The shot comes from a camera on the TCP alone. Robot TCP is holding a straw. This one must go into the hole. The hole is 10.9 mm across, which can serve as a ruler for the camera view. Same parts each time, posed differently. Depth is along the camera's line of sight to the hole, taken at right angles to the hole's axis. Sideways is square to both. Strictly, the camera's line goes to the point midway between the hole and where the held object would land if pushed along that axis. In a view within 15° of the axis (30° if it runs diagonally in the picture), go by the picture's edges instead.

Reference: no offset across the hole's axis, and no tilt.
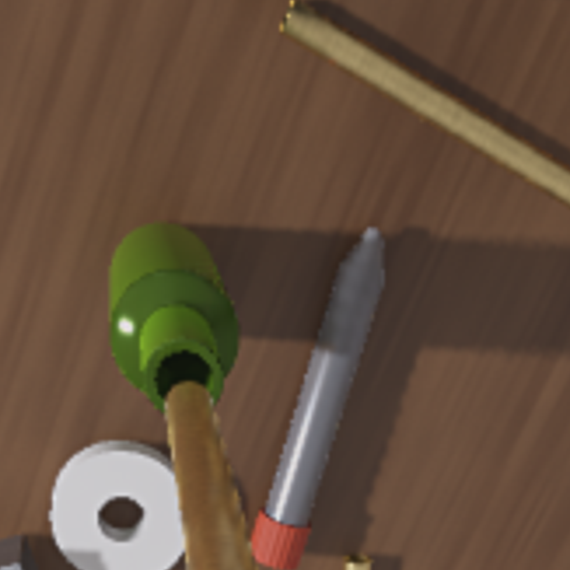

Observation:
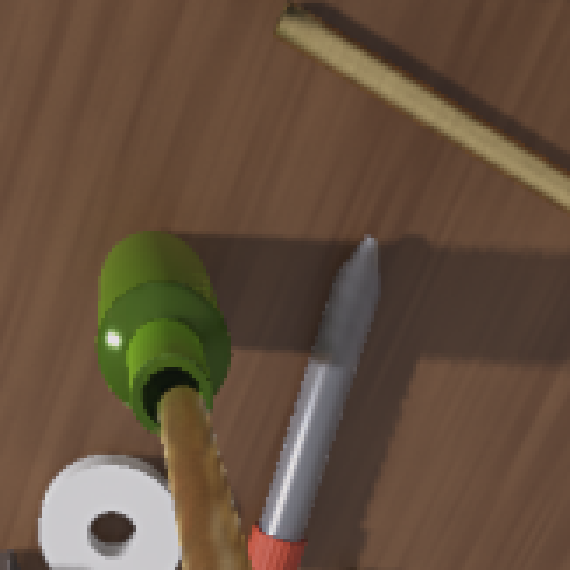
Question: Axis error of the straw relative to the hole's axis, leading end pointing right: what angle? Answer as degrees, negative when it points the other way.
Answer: -1
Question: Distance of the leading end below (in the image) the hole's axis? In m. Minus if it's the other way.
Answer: 0.000
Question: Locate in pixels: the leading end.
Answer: (182, 410)
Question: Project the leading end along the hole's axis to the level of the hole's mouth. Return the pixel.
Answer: (180, 397)

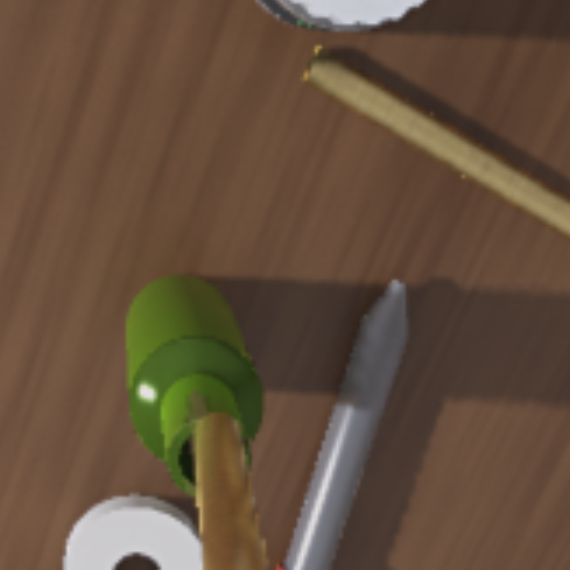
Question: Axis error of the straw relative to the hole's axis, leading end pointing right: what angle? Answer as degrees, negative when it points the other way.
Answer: 2
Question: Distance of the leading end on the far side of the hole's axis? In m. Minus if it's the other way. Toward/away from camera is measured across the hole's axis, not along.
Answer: -0.004
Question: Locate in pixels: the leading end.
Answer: (217, 436)
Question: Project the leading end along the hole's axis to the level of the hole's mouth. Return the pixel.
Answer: (217, 435)

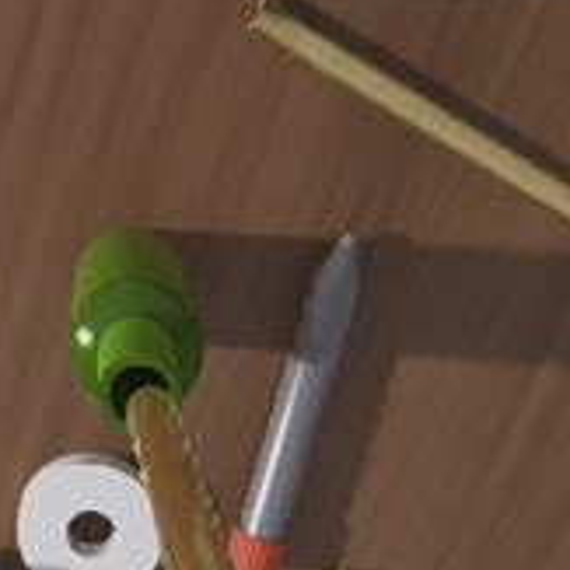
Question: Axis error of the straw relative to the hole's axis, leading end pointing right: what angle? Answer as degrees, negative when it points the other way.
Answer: -3
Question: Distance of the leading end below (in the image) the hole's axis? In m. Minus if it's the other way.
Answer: 0.001
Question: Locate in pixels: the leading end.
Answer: (151, 411)
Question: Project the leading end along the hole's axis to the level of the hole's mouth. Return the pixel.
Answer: (149, 399)

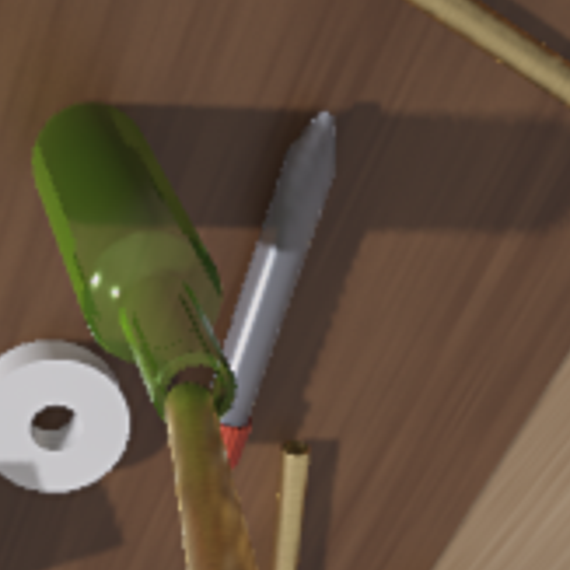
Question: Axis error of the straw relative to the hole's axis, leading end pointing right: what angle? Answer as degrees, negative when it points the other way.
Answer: 3
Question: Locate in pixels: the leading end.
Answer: (189, 406)
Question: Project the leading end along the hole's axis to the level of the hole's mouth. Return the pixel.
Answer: (185, 397)

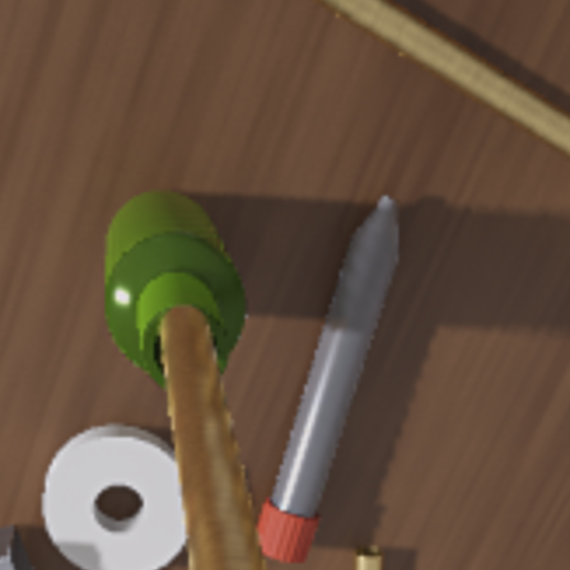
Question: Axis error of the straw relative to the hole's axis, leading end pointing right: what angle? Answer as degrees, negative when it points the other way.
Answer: 0
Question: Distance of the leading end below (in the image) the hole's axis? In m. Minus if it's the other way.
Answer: -0.003
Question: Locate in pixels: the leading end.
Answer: (184, 330)
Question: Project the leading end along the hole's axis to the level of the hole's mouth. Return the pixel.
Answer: (184, 330)

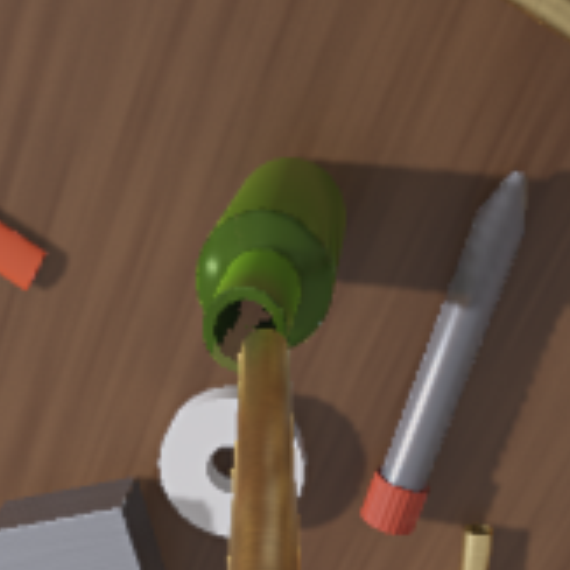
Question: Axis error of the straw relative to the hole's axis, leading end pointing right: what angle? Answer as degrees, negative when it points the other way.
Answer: -5
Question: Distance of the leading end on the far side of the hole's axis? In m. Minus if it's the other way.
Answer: 0.000
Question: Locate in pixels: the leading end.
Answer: (265, 353)
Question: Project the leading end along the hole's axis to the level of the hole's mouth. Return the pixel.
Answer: (268, 344)

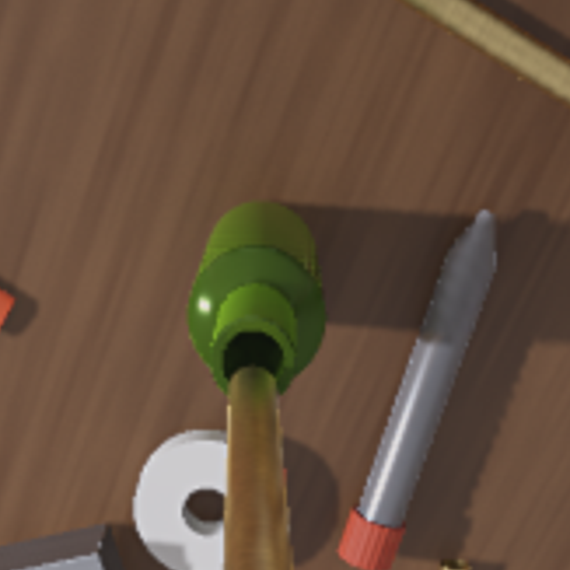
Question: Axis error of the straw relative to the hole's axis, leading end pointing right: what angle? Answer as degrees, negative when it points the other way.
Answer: -2
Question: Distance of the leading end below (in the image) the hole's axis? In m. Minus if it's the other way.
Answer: 0.004
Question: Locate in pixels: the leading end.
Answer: (252, 390)
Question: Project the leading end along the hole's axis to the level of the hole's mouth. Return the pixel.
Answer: (253, 388)
